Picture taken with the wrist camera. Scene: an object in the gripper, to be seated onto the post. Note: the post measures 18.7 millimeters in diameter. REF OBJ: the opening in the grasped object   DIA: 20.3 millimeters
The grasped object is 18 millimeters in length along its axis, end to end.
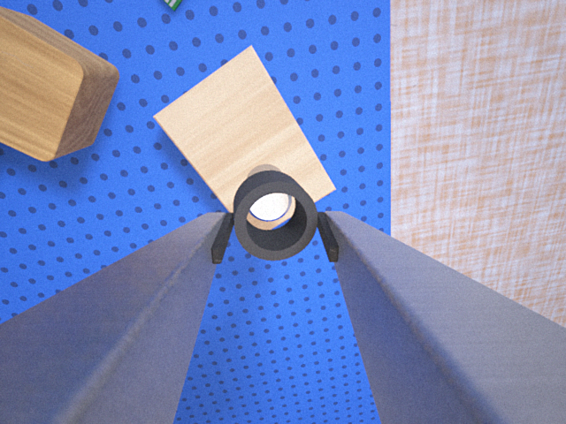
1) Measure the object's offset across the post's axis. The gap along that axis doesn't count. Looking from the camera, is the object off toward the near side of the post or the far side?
Far side
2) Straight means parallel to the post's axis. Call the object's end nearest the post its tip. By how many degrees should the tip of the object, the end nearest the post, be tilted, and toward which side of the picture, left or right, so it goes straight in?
5° to the right
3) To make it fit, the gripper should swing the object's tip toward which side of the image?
Right
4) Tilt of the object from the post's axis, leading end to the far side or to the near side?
Far side
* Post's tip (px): x=268, y=201
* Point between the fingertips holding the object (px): x=275, y=218
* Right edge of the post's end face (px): x=288, y=198
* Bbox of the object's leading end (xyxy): [232, 170, 304, 238]
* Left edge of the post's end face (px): x=249, y=204
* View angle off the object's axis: 20 degrees
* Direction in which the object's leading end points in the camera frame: [-0.18, -0.33, 0.93]
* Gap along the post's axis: 1.5 mm
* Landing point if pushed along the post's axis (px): x=269, y=204
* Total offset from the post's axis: 1.1 mm
